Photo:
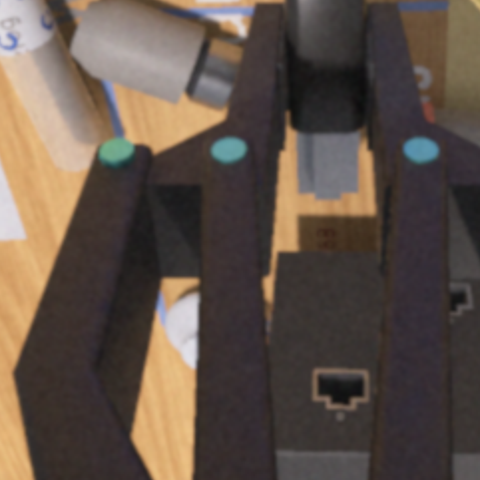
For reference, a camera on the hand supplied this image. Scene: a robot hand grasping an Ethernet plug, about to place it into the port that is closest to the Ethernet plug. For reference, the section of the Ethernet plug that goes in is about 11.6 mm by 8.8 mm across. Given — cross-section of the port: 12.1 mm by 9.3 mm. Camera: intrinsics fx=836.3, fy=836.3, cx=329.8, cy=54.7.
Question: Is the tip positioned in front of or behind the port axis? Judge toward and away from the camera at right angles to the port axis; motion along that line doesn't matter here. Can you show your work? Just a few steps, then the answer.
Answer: Tip at (328, 184), port at (340, 385)
Gap along the axis ≈ 74.4 mm
Pushed straight in, it lands at (328, 411)
Its miss has a component of 26.3 px toward the viewer
Scale that way ≈ 3.65 px/mm
Offset = 26.3 / 3.65 = 7.2 mm
=> in front

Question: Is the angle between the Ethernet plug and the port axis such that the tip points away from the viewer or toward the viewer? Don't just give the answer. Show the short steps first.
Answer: If it were straight, the Ethernet plug would be seen about 47° from end-on
It's seen about 56° from end-on
Its rear end leans 56 - 47 = 9° away from the viewer, so its tip points toward the viewer
=> toward
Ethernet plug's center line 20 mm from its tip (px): (326, 92)
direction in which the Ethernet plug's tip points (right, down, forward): [0.01, 0.91, 0.42]
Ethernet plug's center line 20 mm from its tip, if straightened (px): (328, 102)
